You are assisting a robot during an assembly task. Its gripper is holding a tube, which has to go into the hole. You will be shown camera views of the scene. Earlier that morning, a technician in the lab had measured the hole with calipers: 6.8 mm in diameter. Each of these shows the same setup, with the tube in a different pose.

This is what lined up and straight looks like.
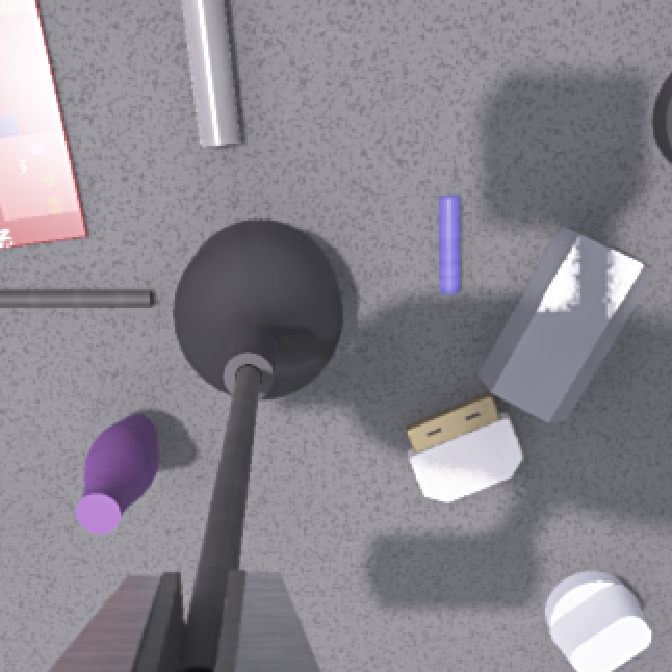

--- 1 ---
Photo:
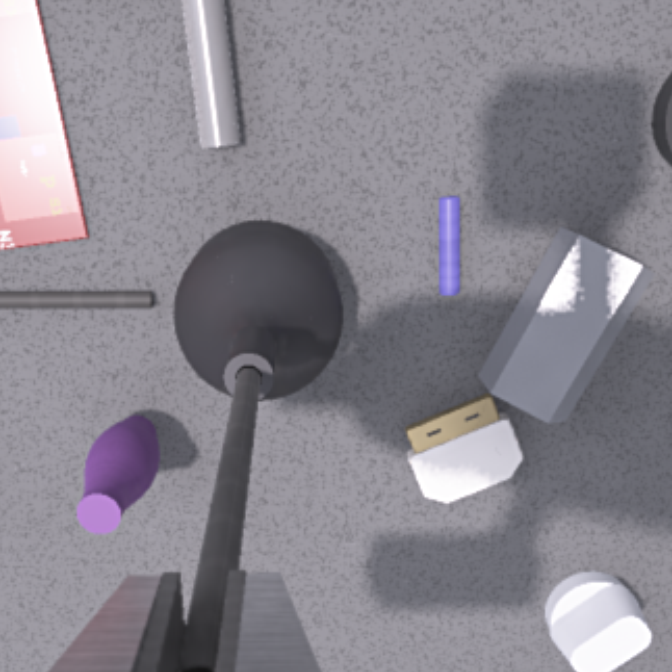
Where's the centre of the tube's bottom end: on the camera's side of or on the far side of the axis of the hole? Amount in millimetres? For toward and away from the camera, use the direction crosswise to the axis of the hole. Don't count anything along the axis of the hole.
Far side, 0.1 mm
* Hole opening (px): (248, 377)

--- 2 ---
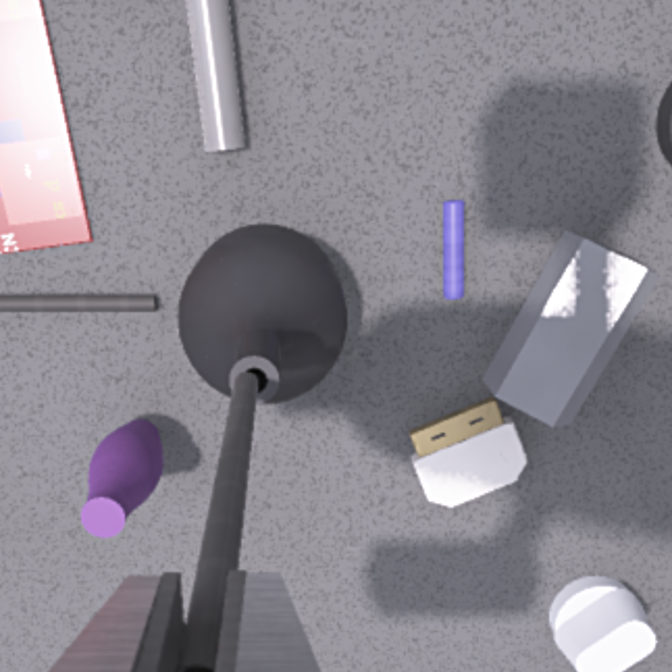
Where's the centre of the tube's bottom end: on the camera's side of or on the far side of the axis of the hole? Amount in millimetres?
Far side, 1.0 mm
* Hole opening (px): (254, 380)

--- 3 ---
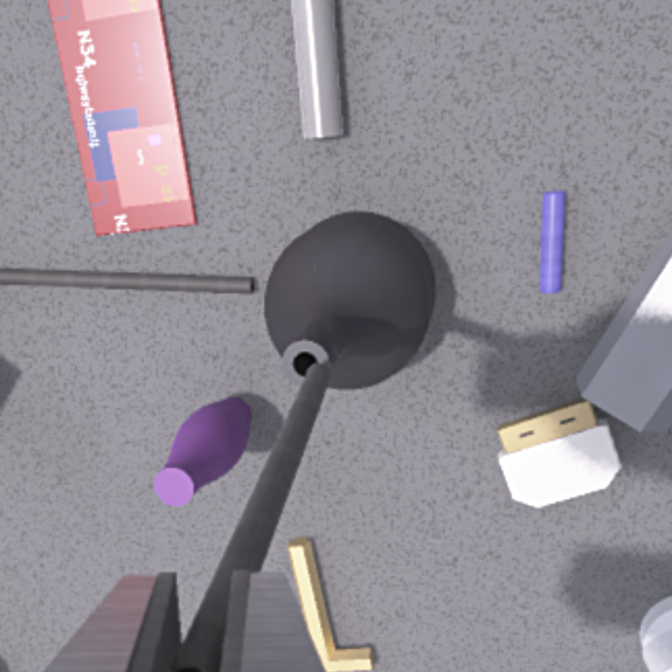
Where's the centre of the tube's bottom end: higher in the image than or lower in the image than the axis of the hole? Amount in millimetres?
Lower, 0.3 mm
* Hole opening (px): (305, 364)

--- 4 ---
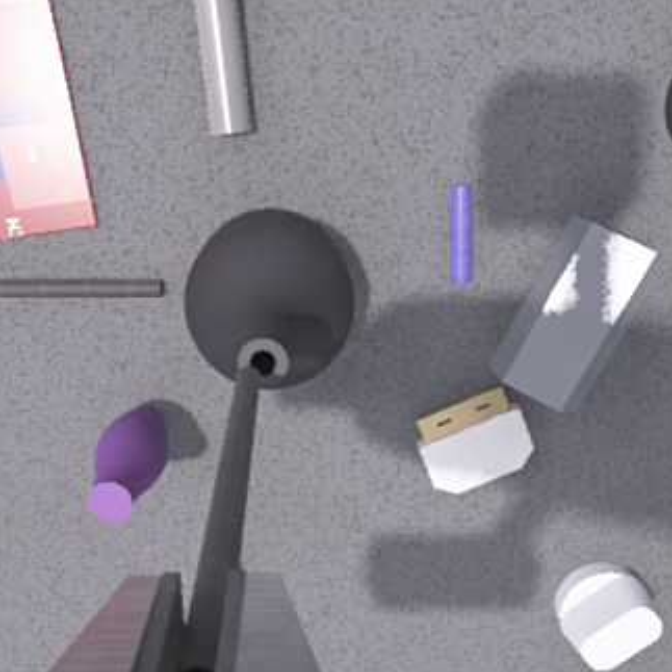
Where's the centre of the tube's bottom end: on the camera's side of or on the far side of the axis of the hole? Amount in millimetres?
Far side, 4.0 mm
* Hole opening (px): (262, 363)
